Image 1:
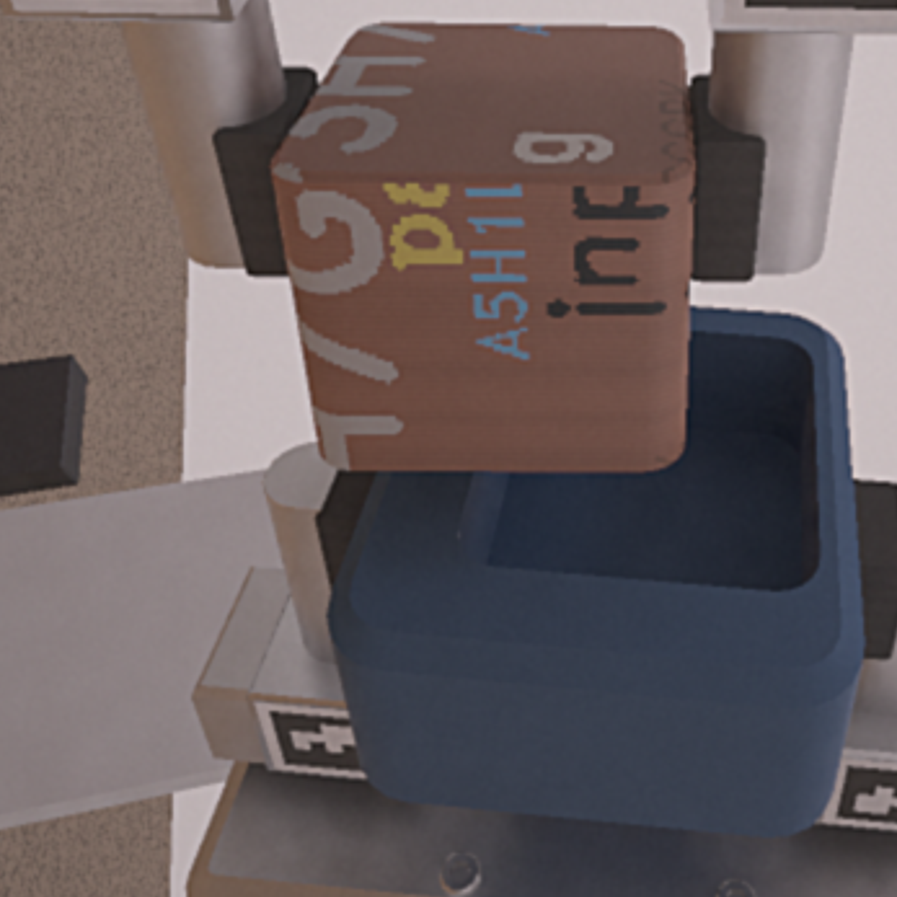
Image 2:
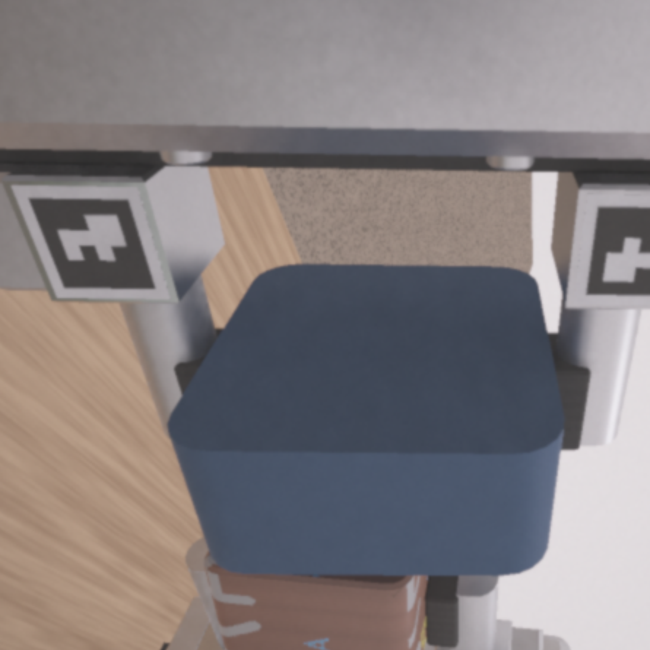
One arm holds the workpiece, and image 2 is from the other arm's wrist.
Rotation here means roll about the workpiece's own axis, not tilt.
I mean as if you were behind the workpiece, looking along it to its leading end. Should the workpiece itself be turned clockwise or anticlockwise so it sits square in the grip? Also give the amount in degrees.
0°

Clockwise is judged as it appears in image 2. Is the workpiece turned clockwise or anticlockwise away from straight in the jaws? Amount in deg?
0°
